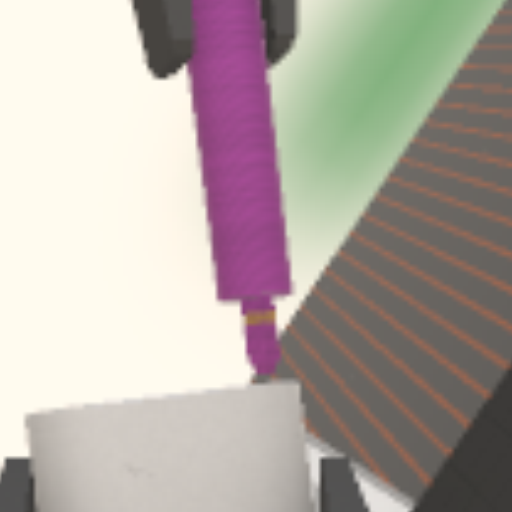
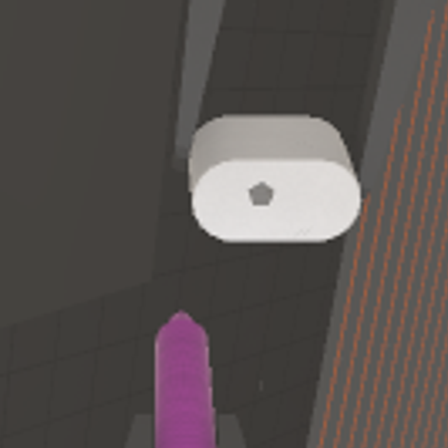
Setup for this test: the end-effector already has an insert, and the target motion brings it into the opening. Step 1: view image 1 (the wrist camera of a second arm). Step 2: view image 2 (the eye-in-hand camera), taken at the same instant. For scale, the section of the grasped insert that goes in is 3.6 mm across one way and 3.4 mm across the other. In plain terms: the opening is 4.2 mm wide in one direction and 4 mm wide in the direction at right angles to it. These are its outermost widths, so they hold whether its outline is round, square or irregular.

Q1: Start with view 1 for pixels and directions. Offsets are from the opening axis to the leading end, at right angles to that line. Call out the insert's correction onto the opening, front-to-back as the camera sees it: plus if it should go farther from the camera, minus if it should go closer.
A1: -22.5 mm

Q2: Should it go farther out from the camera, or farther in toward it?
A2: Farther in toward the camera, 22.5 mm.

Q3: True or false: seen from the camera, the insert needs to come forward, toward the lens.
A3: True

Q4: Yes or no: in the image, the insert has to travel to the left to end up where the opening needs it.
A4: Yes
